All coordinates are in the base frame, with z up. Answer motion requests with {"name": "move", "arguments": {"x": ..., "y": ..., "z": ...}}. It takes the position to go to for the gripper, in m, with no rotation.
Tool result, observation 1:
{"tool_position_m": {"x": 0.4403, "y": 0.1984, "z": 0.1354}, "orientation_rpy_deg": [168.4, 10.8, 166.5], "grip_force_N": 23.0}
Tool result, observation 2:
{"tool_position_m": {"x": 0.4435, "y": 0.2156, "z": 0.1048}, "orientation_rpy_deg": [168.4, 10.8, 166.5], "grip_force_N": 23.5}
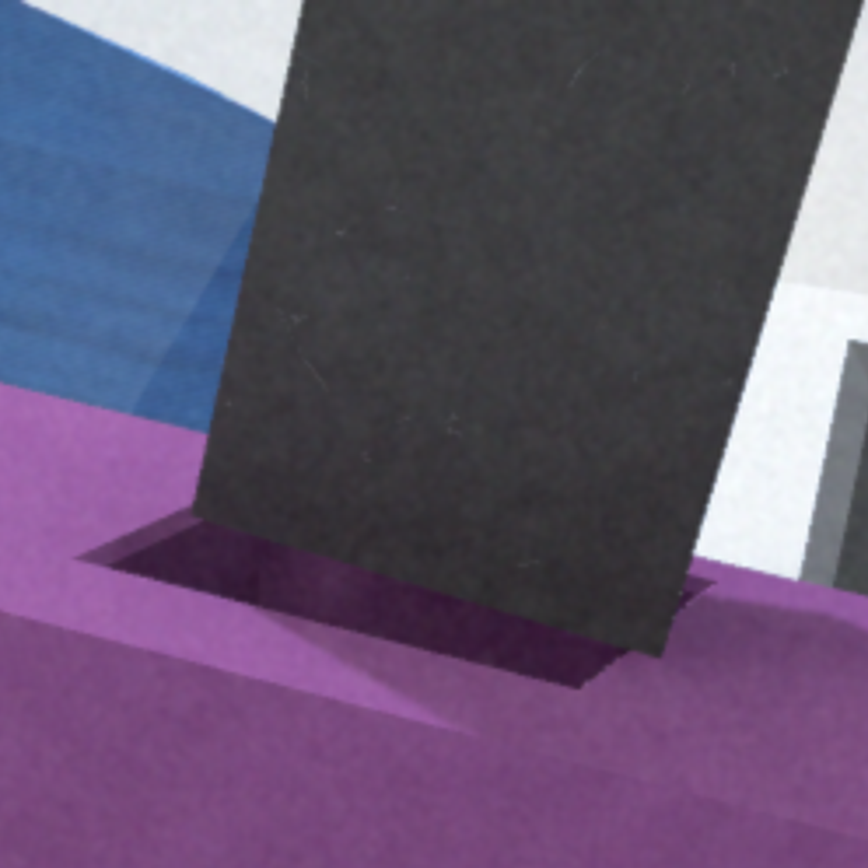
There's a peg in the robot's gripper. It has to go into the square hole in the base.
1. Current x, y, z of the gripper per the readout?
{"x": 0.4435, "y": 0.2156, "z": 0.1048}
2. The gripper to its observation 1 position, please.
{"name": "move", "arguments": {"x": 0.4403, "y": 0.1984, "z": 0.1354}}
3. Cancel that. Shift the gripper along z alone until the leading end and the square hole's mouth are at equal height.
{"name": "move", "arguments": {"x": 0.4435, "y": 0.2156, "z": 0.0989}}
